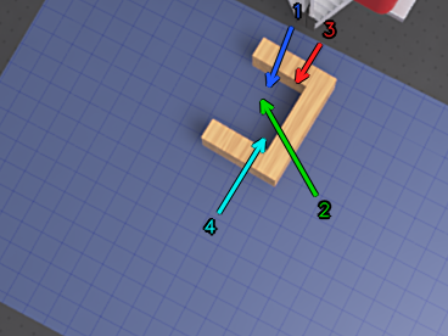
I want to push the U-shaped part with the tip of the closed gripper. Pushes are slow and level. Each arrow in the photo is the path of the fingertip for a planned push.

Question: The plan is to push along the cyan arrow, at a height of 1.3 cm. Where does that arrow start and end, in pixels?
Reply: From (219, 212) to (263, 140)

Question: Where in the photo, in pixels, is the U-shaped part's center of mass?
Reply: (277, 117)

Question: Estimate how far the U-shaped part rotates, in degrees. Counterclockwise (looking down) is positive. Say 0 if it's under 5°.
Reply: 0
